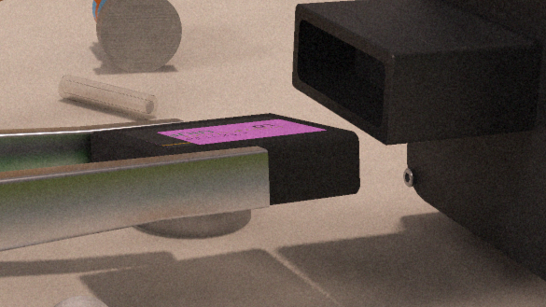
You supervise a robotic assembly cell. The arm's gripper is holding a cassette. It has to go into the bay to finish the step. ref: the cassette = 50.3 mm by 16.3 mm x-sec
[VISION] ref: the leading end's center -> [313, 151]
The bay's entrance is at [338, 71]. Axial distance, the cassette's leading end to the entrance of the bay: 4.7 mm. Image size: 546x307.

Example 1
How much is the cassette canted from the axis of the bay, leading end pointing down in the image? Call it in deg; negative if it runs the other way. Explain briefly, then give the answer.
Leading end at [313, 151]
10 mm back along its center line: [280, 155]
If it were straight, that would be at [279, 154]
The difference has a component of 0.6 px down in the image
At about 3.75 px/mm, that's 0.6 / 3.75 = 0.2 mm
Its tail end leans asin(0.2 / 10) = 1° that way, so its leading end points up in the image
So: -1
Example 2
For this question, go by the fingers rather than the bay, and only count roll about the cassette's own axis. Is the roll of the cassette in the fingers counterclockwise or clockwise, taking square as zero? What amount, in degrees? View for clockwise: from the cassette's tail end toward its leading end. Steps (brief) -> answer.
Across its leading end, its midline runs from [312, 124] to [314, 178]
Square in the fingers, that would run from [312, 124] to [314, 178]
So it's rolled about 0°
So: 0 degrees
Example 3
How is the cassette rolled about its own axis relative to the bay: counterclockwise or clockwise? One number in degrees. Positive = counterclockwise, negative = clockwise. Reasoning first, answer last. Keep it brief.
Across its leading end, its midline runs from [312, 124] to [314, 178]
Matched to the bay, that would run from [314, 125] to [311, 177]
So it's rolled about 10° counterclockwise
So: 10
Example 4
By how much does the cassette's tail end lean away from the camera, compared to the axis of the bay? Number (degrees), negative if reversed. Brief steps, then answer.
If it were straight, the cassette would be seen about 65° from end-on
It's seen about 61° from end-on
Its tail end leans 65 - 61 = 4° towards the camera, so its leading end points away from the camera
So: -4
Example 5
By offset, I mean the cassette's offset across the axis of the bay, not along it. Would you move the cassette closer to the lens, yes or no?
Yes
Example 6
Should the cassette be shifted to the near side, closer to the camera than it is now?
Yes
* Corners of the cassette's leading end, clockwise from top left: [270, 115], [359, 134], [360, 191], [272, 166]
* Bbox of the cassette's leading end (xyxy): [270, 115, 360, 191]
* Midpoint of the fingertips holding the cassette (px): [219, 159]
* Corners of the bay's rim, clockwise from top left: [299, 17], [386, 63], [381, 130], [296, 78]
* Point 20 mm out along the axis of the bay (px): [269, 76]
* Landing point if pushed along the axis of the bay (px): [329, 149]
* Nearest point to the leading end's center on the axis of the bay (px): [322, 72]
